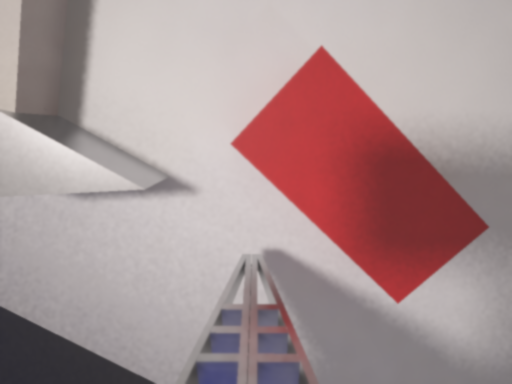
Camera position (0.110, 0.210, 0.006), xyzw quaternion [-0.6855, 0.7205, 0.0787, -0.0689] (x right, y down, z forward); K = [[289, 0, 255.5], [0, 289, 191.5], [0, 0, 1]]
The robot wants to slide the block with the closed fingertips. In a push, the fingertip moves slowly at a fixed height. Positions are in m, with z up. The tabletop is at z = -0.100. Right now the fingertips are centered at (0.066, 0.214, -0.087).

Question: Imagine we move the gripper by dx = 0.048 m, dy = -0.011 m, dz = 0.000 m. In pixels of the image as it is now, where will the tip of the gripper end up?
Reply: (279, 114)

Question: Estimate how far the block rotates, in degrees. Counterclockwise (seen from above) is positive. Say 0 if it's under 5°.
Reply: -26
